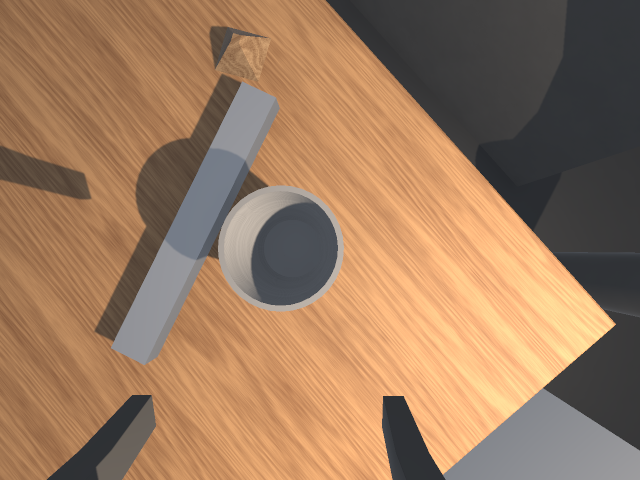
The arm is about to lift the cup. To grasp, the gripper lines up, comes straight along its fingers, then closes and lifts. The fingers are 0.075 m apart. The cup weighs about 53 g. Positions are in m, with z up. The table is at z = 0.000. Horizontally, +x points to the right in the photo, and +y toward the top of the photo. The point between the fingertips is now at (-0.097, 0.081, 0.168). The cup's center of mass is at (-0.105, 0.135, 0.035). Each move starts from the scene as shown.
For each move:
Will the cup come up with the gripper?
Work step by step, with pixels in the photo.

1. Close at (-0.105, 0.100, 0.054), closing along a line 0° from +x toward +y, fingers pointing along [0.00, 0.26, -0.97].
Open fingertips: (226, 301) and (341, 301)
Their height above the table: 0.054 m
Way in: clear.
The fingers overlap it by 0.020 m from their tips.
They meet a corner or a slope.
That's too steep for friction to hold.
Answer: No

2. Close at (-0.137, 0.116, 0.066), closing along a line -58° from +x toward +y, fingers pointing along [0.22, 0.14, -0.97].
Open fingertips: (199, 227) and (262, 330)
Their height above the table: 0.066 m
Way in: clear.
The fingers overlap it by 0.008 m from their tips.
They meet a corner or a slope.
That's too steep for friction to hold.
Answer: No
